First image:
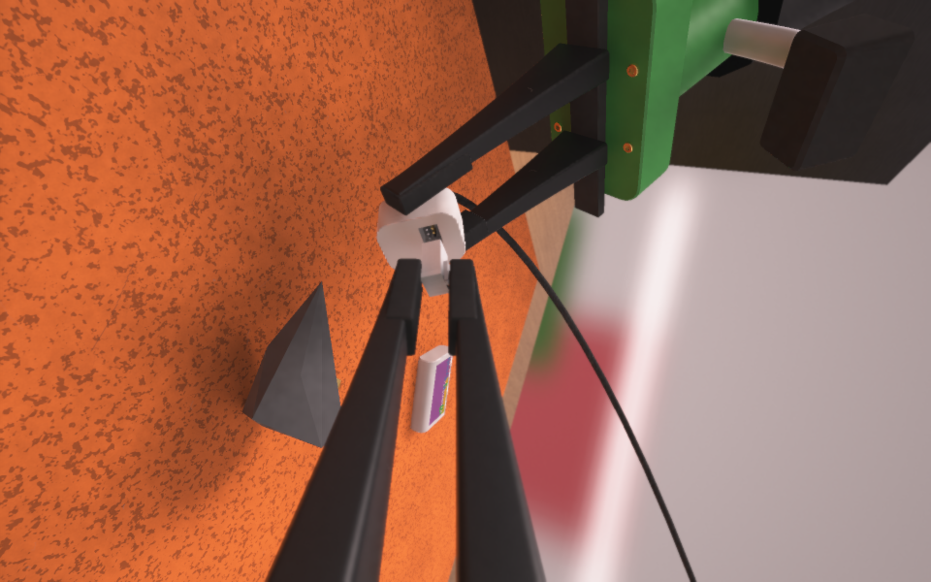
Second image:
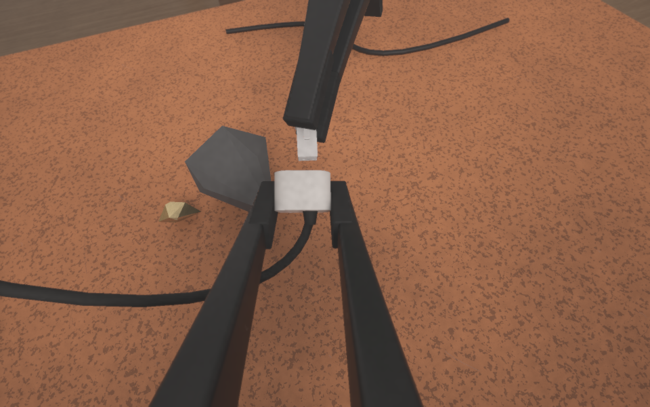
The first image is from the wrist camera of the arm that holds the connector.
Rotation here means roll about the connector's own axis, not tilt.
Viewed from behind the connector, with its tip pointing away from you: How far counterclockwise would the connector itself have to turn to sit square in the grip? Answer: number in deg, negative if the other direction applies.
-16
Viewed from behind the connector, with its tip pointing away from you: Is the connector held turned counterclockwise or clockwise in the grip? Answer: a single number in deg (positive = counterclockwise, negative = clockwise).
16
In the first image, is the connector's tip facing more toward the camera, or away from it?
away
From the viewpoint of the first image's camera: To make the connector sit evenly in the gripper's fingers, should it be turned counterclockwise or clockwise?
clockwise
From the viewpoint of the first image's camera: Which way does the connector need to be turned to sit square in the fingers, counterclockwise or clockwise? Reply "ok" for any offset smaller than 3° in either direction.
clockwise
